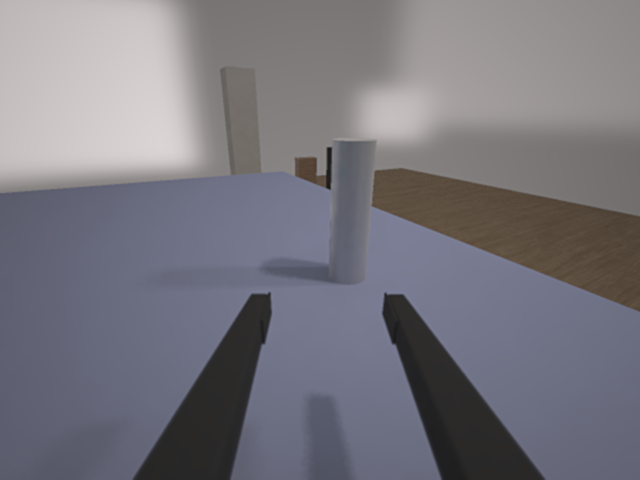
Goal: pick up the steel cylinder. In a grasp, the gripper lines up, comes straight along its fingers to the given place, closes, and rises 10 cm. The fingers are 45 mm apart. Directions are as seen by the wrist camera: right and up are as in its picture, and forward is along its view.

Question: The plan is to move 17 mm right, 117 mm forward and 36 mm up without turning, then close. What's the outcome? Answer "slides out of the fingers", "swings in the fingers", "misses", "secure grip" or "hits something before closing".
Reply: secure grip

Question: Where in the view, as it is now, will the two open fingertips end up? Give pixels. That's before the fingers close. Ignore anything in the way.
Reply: (316, 227) and (372, 227)
